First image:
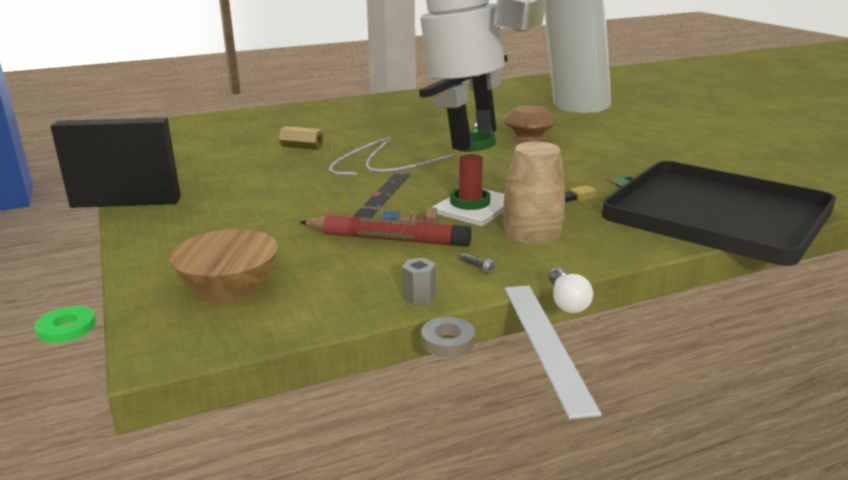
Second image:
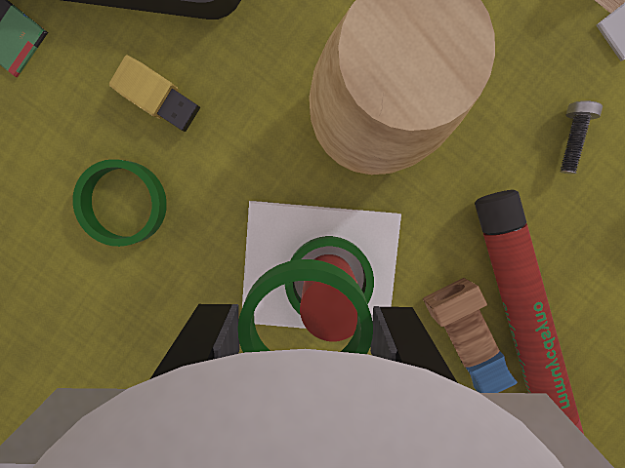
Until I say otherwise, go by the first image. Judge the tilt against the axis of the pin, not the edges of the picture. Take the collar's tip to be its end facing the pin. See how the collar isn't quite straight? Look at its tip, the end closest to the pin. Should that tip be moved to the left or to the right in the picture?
Left
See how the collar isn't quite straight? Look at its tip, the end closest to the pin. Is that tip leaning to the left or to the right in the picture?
Right
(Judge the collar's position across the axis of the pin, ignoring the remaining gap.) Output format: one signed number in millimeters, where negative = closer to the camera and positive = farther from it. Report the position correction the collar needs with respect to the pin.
-7.0
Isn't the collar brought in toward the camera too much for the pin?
No
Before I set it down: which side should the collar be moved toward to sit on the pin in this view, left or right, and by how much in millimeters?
Left, 3.9 millimeters
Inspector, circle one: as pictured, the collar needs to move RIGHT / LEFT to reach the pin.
Left
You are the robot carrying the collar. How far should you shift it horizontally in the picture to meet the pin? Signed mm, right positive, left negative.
-3.9 mm
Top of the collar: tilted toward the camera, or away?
Away
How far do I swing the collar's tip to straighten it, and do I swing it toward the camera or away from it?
3°, away from the camera
